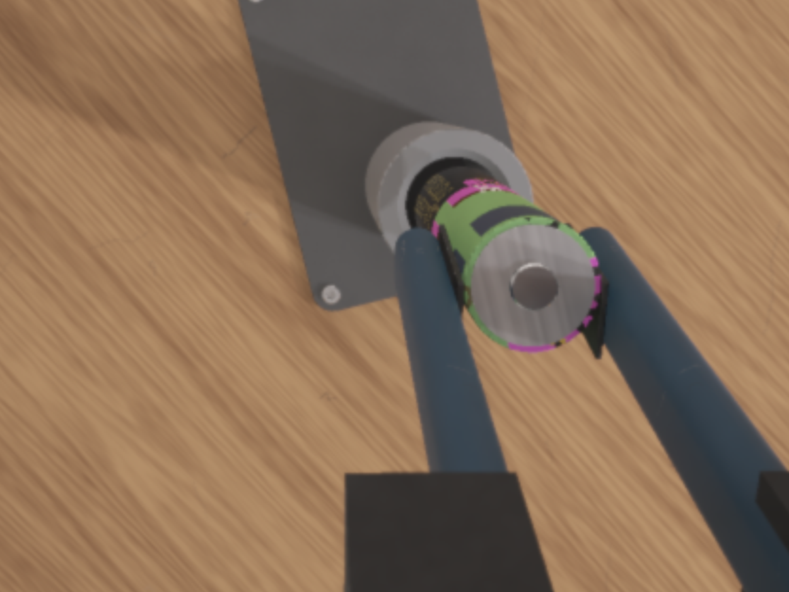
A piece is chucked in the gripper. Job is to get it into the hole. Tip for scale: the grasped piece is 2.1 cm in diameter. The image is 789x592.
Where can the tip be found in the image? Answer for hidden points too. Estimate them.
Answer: x=461, y=212
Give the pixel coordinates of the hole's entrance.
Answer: x=455, y=206
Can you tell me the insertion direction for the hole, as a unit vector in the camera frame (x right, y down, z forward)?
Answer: [0.01, -0.04, 1.00]
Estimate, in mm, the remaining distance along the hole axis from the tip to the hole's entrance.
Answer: Unclear when looking along the axis: about 2 to 25 mm. A side view would settle it.
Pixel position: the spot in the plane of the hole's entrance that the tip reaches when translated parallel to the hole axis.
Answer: x=454, y=206
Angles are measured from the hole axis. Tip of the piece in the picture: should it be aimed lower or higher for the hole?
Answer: lower
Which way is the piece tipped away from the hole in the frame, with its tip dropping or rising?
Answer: rising
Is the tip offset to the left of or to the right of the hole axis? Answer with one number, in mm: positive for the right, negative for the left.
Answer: 0
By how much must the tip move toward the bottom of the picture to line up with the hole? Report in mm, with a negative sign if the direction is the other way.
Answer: 0
